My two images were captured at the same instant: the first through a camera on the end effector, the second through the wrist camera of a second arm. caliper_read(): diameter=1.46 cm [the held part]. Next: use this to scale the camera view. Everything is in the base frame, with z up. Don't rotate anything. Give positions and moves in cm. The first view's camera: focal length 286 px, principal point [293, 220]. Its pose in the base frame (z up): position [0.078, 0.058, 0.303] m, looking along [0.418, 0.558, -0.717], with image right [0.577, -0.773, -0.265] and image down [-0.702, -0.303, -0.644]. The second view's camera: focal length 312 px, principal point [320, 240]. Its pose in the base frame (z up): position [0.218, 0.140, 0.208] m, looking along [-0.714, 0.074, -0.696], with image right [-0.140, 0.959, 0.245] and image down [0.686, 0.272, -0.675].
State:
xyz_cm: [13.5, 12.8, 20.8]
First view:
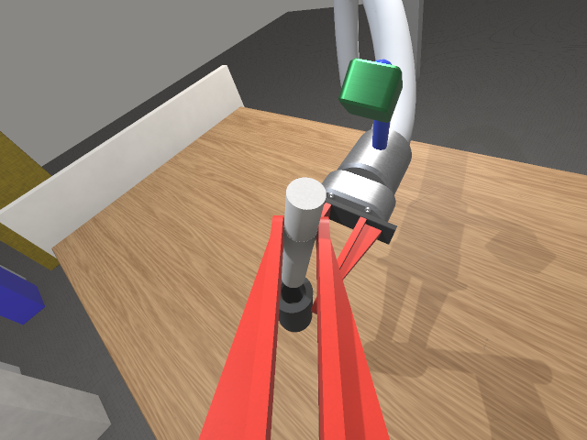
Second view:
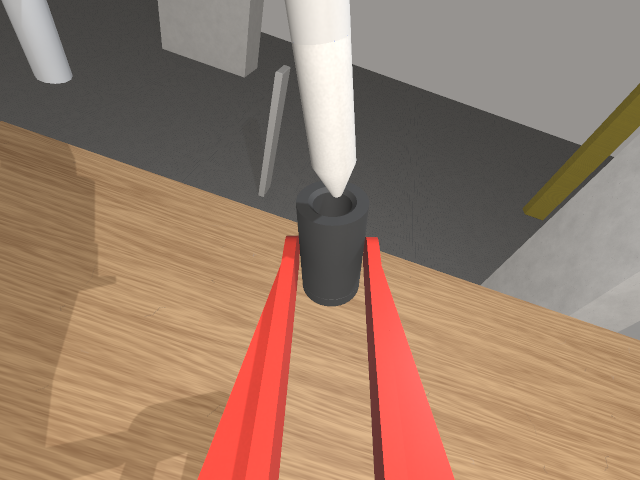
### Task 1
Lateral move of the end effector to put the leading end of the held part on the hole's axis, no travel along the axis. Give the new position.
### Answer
[13.2, 12.6, 20.8]

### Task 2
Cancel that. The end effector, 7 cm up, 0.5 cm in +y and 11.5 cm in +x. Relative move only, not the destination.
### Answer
[11.5, 0.5, 7.0]
